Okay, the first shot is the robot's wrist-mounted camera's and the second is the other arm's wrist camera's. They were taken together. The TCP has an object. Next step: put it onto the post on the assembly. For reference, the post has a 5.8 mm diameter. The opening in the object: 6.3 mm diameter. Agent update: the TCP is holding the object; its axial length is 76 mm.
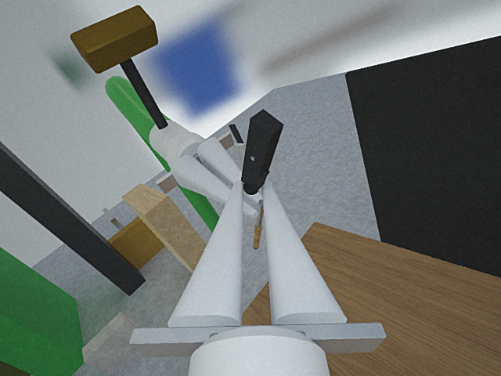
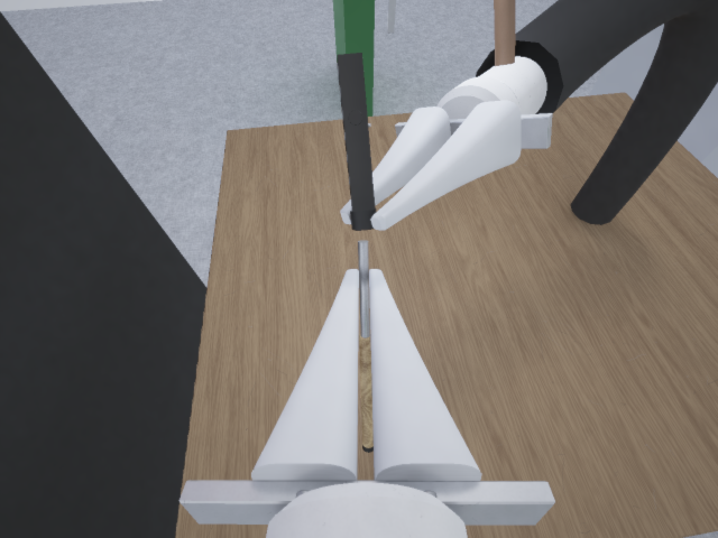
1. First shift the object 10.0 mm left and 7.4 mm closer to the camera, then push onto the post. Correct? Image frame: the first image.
Not yet. That move goes the wrong way. Swing the object's rear end 5 degrees left, pivoting on its leading end. Shift the object 10.0 mm right and 7.4 mm closer to the camera. Then slide it straight on.
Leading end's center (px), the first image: [251, 188]
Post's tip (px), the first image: [261, 202]
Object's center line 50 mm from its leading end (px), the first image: [259, 151]
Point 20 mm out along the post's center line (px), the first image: [263, 191]
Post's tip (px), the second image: [363, 241]
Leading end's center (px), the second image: [364, 228]
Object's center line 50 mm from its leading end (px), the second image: [355, 122]
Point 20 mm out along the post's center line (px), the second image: [362, 204]
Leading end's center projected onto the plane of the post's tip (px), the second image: [365, 247]
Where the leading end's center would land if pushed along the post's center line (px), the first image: [250, 193]
